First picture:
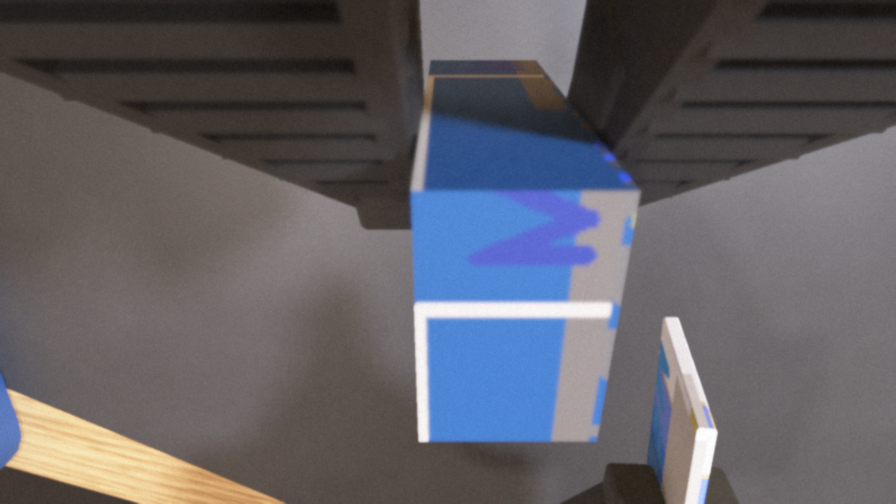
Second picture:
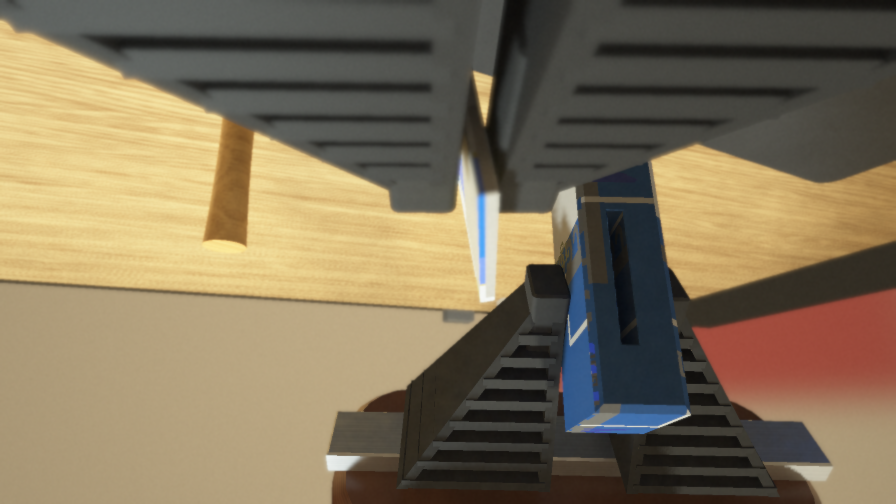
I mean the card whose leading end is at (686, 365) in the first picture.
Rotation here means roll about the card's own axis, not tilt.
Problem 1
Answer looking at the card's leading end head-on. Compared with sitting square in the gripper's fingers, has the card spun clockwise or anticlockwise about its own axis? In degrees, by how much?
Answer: Clockwise, 8°
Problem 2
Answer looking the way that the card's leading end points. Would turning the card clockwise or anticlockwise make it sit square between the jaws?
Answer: Clockwise
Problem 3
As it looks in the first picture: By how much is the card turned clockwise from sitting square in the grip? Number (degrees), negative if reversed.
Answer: +8
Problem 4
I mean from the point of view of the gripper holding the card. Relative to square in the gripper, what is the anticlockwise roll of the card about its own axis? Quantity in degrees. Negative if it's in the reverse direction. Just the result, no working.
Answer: +8
